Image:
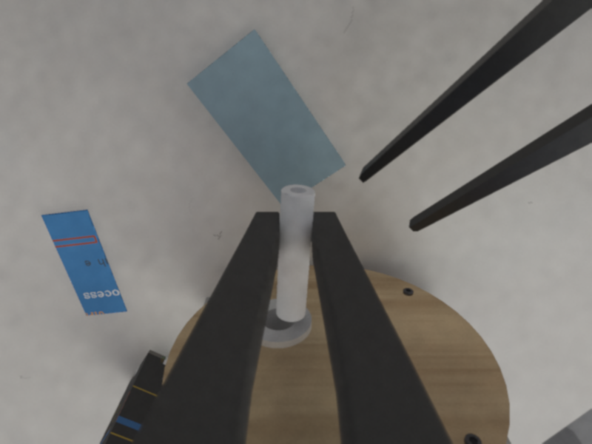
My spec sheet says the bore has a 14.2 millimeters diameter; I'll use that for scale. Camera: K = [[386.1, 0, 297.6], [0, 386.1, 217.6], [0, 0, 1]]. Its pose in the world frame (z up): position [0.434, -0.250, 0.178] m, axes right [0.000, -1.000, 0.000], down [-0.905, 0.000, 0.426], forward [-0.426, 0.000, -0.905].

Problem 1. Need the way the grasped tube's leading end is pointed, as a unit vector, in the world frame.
[-1.00, 0.06, 0.01]
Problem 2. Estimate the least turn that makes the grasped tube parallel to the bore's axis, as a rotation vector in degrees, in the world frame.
[0, -1, 3]
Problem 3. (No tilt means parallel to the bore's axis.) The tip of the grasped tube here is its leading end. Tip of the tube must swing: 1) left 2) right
2
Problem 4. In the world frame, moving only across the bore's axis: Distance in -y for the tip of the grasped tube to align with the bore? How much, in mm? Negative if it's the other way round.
-5.0
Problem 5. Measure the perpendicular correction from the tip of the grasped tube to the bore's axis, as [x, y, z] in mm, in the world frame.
[0.0, 5.0, 0.4]
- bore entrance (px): (278, 318)
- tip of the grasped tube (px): (290, 312)
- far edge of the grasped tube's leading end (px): (290, 303)
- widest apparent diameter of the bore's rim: 34 px
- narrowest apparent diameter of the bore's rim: 22 px
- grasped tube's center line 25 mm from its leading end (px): (293, 260)
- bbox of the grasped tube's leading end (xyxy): [276, 303, 305, 321]
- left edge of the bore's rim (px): (262, 319)
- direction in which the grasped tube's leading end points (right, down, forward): [-0.06, 0.91, 0.41]
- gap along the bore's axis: 3.1 mm
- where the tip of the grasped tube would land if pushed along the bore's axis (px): (290, 318)
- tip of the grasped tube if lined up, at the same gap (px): (278, 312)
